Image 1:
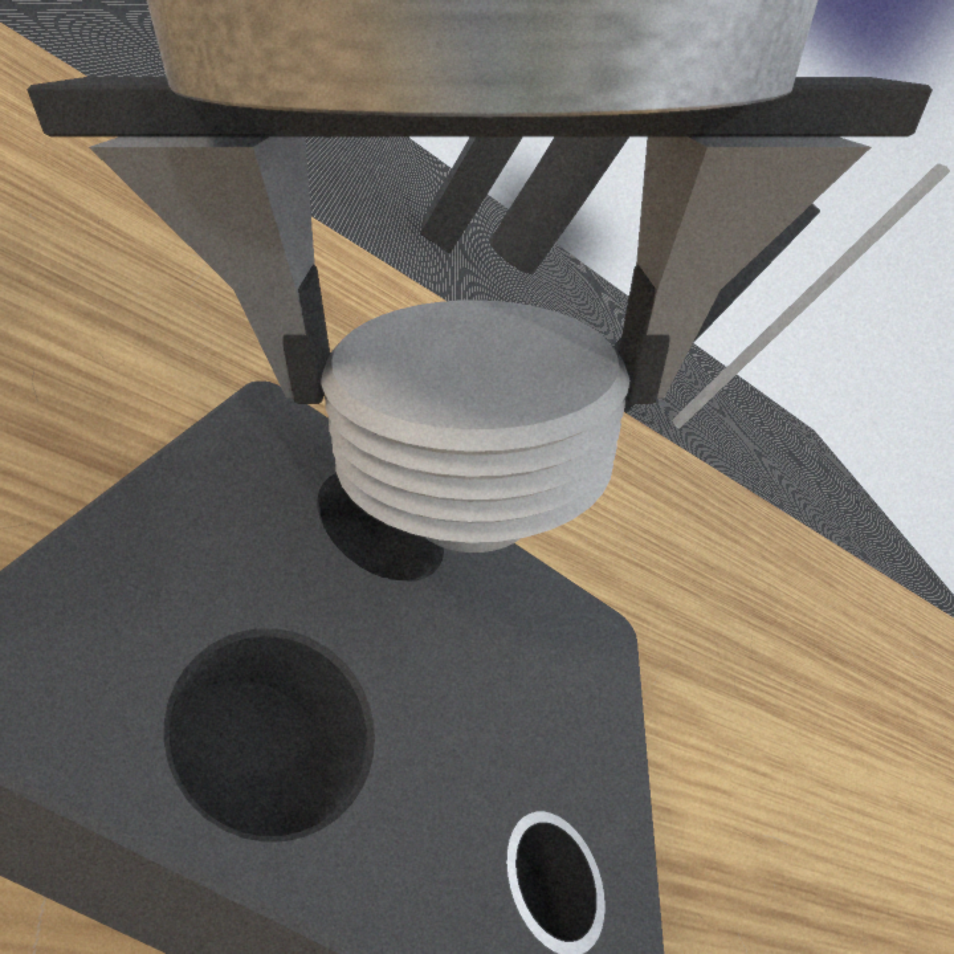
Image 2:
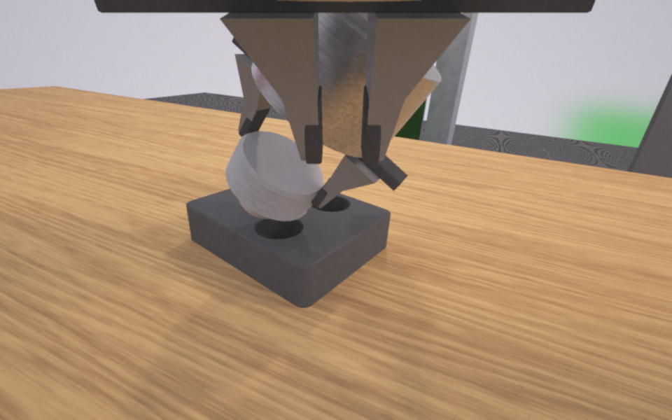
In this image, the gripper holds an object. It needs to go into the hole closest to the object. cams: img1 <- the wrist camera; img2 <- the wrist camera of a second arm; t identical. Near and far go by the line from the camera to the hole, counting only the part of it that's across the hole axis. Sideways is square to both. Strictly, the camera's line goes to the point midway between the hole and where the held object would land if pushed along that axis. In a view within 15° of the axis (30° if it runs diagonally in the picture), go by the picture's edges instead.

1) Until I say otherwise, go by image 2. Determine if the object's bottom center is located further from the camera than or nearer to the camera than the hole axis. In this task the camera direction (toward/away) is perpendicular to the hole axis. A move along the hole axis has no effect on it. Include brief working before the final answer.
Image 2: bottom at (259, 202), hole at (279, 226)
Image 1: bottom at (473, 508), hole at (383, 522)
Let g be the gap along the axis, d the offset away from image 2's camera, and s the offset to the right in image 2
s ≈ -12.5 mm
In image 2 it looks 16.8 mm out along the axis: 0.88 g + 0.48 d + 0.01 s = 16.8
In image 1 it looks 14.3 mm across the axis (right is positive): 0.82 d - 0.57 s = 14.3
Solving: g = 14.5 mm, d = 8.8 mm
Answer: further
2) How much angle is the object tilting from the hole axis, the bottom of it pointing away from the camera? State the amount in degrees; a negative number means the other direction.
22
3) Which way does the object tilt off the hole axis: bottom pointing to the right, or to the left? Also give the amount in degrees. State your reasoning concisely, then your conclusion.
Bottom at (259, 202)
30 mm back along its center line: (279, 171)
If it were straight, that would be at (257, 159)
The difference has a component of 21.3 px to the right
At about 1.62 px/mm, that's 21.3 / 1.62 = 13.1 mm
Its back end leans asin(13.1 / 30) = 26° that way, so its bottom points to the left
Answer: left, 26°
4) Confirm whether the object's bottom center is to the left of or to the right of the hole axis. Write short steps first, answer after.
Bottom at (259, 202), hole at (279, 226)
Gap along the axis ≈ 14.6 mm
Pushed straight in, it lands at (260, 221)
Its miss has a component of 18.7 px to the left
Scale that way ≈ 1.49 px/mm
Offset = 18.7 / 1.49 = 12.6 mm
Answer: left
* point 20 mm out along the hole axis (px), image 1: (428, 464)
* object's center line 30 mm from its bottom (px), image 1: (474, 393)
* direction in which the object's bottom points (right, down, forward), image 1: [0.00, 0.78, 0.62]
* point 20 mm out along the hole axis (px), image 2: (278, 199)
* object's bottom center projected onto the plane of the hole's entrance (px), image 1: (439, 546)
